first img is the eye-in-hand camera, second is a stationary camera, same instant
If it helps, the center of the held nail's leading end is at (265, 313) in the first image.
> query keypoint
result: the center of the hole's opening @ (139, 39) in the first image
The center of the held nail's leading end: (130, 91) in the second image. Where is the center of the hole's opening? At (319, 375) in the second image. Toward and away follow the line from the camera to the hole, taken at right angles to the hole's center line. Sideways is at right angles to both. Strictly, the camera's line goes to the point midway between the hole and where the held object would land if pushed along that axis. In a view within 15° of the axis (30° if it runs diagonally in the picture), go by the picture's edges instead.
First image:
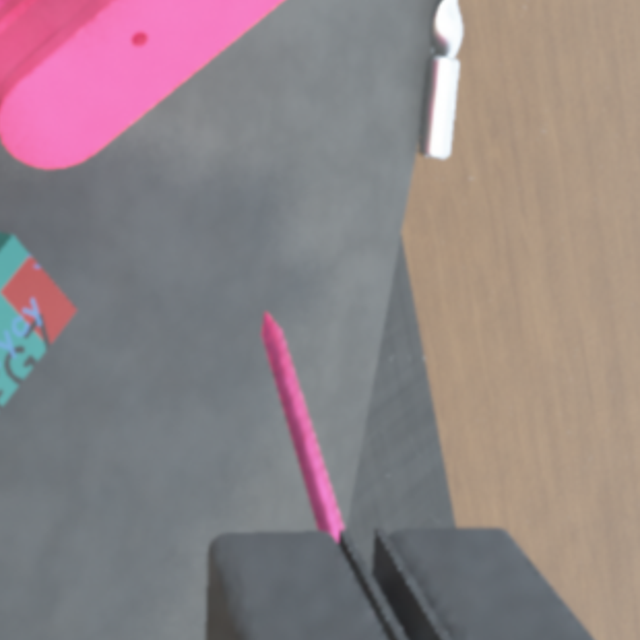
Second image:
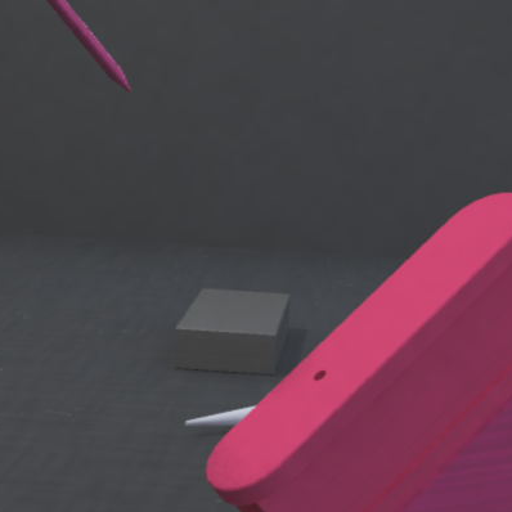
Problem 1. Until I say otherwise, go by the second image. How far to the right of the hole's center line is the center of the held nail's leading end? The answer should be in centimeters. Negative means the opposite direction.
0.0

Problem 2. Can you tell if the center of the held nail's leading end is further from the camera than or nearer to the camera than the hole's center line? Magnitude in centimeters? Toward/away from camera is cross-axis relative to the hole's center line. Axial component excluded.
0.1 cm further

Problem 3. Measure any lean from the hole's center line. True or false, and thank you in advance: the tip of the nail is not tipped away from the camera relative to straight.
True

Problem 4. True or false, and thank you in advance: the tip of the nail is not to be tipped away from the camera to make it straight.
False
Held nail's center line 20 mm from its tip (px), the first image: (298, 420)
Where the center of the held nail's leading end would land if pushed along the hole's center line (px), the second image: (320, 373)
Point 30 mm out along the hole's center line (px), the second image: (254, 278)
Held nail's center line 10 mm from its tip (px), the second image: (97, 51)
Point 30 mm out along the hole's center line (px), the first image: (177, 122)
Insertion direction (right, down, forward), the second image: [0.48, 0.67, 0.57]
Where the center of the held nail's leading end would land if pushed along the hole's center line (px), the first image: (139, 36)

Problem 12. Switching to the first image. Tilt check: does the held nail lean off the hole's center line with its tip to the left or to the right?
Right

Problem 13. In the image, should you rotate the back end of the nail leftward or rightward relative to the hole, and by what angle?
Rightward, 5.2°

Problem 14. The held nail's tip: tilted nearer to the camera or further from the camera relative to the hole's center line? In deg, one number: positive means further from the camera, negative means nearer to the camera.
5.3
